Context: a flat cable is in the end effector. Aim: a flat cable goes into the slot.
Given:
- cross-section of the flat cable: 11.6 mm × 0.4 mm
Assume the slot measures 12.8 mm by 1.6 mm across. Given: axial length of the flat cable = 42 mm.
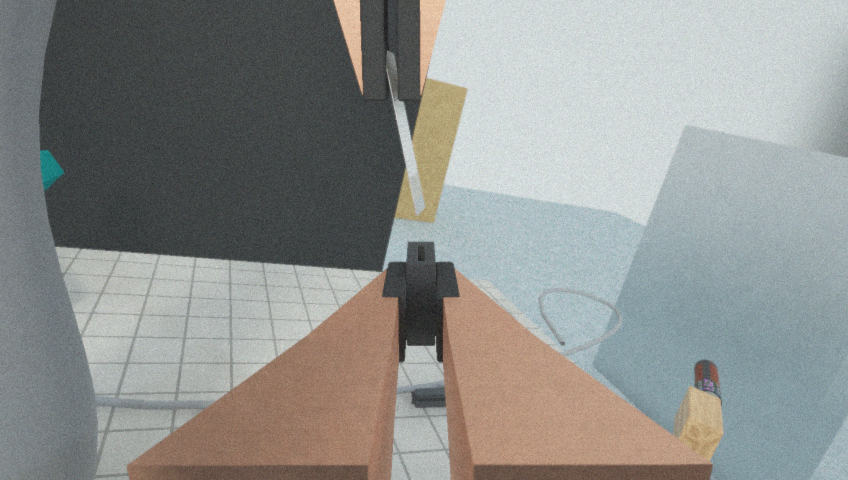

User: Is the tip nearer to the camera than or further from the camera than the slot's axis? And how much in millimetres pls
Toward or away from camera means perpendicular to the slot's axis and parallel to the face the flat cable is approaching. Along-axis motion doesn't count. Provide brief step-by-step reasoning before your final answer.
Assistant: Tip at (420, 211), slot at (420, 252)
Gap along the axis ≈ 11.1 mm
Pushed straight in, it lands at (420, 249)
Its miss has a component of 2.5 px further from the camera
Scale that way ≈ 1.18 px/mm
Offset = 2.5 / 1.18 = 2.1 mm
=> further, 2.1 mm
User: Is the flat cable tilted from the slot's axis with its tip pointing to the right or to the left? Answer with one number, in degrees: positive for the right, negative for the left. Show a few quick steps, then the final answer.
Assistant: Tip at (420, 211)
30 mm back along its center line: (398, 99)
If it were straight, that would be at (420, 97)
The difference has a component of 23.1 px to the left
At about 3.89 px/mm, that's 23.1 / 3.89 = 5.9 mm
Its tail end leans asin(5.9 / 30) = 11° that way, so its tip points to the right
=> 11
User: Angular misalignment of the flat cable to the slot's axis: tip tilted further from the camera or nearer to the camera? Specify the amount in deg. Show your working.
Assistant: If it were straight, the flat cable would be seen about 75° from end-on
It's seen about 81° from end-on
Its tail end leans 81 - 75 = 6° further from the camera, so its tip points nearer to the camera
=> nearer, 6°
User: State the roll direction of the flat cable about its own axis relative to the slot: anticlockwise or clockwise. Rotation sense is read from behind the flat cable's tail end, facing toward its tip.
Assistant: clockwise
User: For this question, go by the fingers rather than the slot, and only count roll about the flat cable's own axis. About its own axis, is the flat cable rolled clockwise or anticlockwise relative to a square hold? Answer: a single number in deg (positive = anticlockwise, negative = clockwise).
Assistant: -10
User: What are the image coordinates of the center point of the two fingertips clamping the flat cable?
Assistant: (393, 99)
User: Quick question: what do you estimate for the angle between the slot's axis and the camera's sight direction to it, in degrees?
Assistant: 71°
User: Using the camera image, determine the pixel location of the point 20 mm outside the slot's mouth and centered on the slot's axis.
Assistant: (420, 180)
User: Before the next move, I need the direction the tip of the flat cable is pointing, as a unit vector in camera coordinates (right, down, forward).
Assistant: [0.20, 0.96, 0.21]
